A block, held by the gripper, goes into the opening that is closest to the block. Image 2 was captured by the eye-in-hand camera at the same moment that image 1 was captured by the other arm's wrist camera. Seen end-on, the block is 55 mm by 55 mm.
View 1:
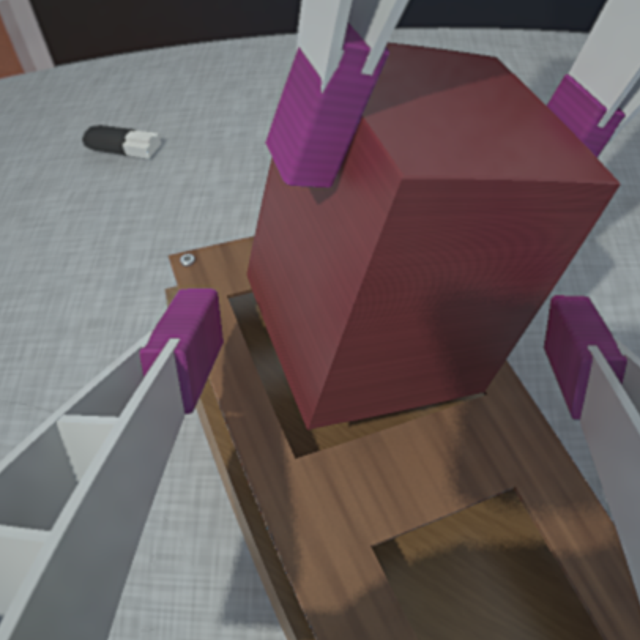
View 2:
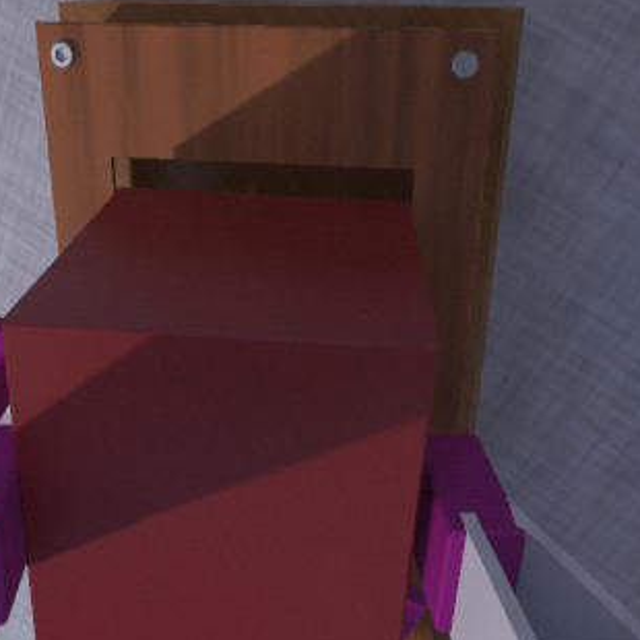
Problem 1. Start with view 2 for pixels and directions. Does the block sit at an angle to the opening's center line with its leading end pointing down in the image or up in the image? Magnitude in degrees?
1° up
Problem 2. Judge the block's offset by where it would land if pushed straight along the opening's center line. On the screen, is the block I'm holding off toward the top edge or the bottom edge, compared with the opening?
bottom
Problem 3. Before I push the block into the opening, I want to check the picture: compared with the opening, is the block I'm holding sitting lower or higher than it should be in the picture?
lower
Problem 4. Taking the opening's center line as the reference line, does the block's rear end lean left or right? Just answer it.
right
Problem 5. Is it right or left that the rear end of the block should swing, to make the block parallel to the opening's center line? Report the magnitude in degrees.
8° left
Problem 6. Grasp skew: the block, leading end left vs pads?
no
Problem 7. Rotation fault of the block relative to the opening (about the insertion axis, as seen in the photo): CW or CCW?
CW
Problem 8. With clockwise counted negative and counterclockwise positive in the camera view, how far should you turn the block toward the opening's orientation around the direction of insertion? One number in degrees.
+2°
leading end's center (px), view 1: (363, 333)
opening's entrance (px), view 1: (353, 343)
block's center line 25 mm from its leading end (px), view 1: (388, 272)
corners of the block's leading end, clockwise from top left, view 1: (246, 276), (405, 261), (483, 393), (307, 431)
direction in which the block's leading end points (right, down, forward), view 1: [-0.32, 0.62, 0.72]
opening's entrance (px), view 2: (258, 314)
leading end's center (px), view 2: (259, 332)
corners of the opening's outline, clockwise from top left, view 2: (111, 156), (414, 169), (393, 458), (131, 432)
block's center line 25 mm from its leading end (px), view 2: (249, 379)
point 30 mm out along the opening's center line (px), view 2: (222, 364)
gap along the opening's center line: 6.0 mm
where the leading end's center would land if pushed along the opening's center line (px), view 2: (266, 323)
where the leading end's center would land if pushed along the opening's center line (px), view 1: (360, 346)
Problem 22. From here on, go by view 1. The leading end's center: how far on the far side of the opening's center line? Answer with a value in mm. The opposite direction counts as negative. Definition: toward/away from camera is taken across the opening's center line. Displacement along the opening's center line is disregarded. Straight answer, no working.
-0.7
